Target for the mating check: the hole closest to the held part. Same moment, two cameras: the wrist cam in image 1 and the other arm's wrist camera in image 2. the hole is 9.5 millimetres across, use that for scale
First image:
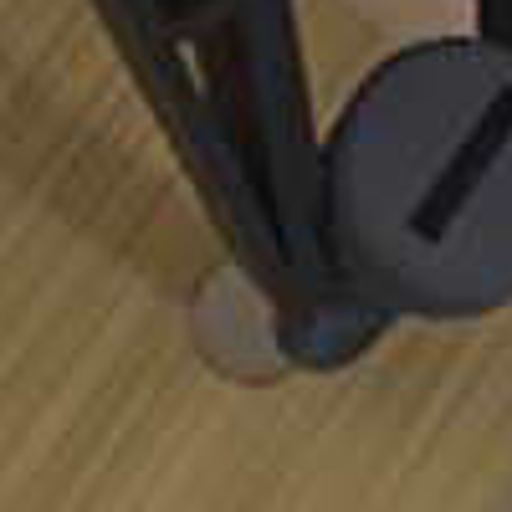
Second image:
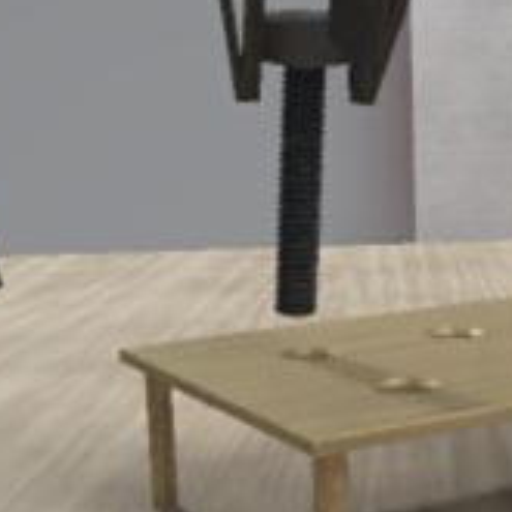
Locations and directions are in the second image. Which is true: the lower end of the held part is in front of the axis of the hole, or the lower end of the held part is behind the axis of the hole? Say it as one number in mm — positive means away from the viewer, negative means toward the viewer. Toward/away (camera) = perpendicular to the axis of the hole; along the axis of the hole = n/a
+2.3

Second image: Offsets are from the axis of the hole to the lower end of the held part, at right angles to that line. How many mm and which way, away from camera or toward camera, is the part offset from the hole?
2.3 mm away from the camera.

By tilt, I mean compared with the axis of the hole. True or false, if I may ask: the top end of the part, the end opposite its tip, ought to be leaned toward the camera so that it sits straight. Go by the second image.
False

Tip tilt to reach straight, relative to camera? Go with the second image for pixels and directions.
10° toward the camera.

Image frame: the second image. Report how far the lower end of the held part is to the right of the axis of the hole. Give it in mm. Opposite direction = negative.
-2.4

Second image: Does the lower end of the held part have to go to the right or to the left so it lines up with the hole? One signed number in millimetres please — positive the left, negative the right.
-2.4
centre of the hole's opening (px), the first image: [254, 318]
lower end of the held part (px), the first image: [319, 326]
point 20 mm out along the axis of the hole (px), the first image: [330, 302]
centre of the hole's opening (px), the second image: [310, 353]
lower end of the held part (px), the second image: [295, 310]
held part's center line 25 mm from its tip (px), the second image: [300, 173]
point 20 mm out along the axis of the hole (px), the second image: [306, 241]
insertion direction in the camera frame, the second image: [0.05, 0.98, 0.18]
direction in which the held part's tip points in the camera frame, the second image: [-0.02, 0.94, 0.35]
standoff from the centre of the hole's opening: 7.4 mm
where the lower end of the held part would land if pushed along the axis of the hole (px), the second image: [297, 351]
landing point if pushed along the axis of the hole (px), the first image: [292, 331]
